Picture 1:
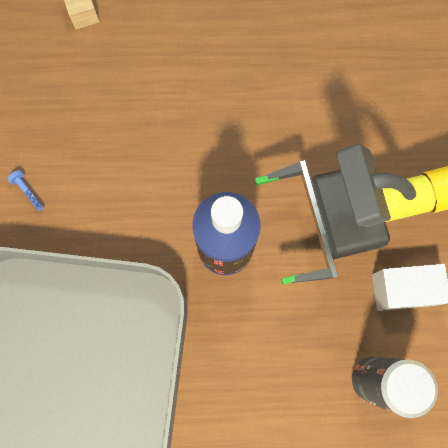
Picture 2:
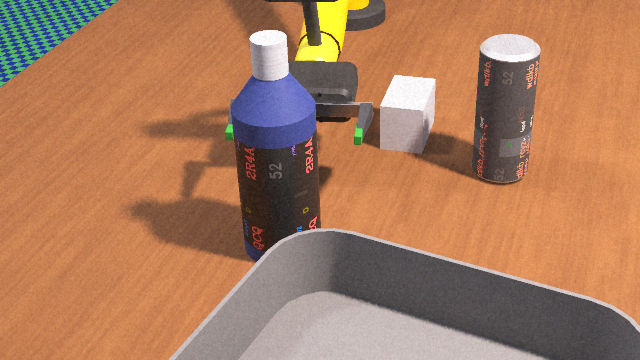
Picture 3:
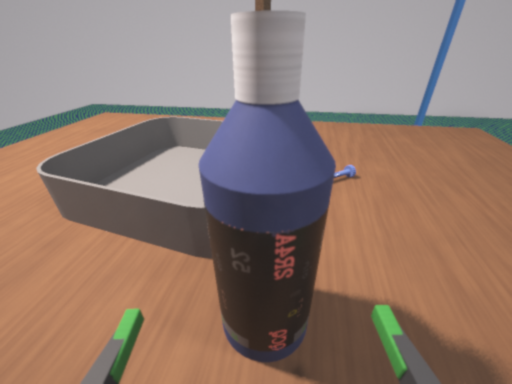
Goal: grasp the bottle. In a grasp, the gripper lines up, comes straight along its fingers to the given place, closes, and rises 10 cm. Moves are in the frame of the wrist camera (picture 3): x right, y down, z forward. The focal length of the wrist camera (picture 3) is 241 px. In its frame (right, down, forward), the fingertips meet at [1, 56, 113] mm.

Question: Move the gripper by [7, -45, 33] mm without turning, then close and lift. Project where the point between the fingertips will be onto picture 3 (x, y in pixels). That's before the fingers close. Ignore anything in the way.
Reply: [269, 209]

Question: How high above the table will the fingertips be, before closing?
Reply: 100 mm

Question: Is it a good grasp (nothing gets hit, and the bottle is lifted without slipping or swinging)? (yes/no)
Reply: yes
